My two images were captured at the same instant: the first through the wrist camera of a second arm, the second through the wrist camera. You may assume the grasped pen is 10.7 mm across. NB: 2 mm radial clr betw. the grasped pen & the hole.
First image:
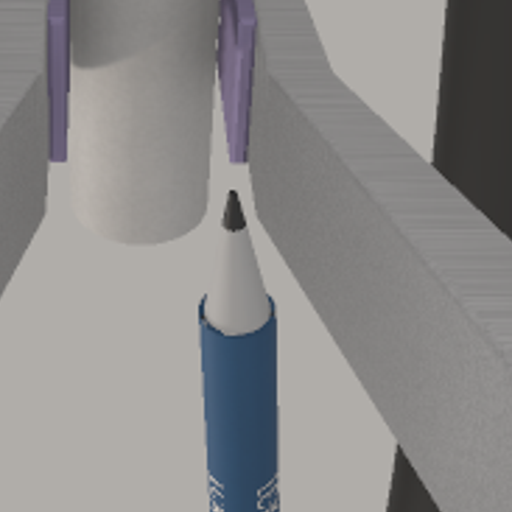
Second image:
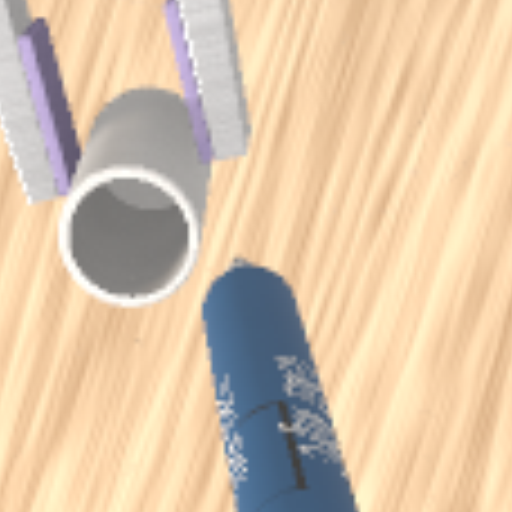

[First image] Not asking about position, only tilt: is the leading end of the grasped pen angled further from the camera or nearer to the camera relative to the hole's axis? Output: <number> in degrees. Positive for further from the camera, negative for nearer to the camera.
-1
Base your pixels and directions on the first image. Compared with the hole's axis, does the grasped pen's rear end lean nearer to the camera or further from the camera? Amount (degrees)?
1 degree further
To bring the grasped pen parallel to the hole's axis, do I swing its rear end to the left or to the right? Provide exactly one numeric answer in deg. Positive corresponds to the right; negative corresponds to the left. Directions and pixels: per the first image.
-5
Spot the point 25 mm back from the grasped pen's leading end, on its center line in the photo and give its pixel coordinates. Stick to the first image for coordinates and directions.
(238, 329)
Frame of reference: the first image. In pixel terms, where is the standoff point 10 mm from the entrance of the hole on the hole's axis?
(137, 261)
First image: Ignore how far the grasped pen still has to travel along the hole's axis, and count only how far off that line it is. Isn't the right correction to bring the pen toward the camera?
Yes
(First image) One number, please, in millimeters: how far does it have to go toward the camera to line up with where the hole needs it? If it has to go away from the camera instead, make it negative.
+5.9 mm
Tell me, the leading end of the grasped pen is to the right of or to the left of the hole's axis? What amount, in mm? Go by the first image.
12.0 mm right
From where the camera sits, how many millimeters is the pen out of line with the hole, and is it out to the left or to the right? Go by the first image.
12.0 mm, to the right
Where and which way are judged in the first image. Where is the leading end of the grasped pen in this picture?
(233, 192)
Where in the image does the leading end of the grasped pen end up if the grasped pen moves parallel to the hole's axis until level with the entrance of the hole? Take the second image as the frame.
(238, 254)
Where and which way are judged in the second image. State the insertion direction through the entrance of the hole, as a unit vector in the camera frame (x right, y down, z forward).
[0.00, -0.49, 0.87]
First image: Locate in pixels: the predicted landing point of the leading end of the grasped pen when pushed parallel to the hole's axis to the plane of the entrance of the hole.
(234, 178)
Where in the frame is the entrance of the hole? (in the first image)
(139, 201)
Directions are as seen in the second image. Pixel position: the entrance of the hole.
(129, 238)
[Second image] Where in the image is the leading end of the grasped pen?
(237, 260)
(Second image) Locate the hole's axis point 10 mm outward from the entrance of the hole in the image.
(123, 261)
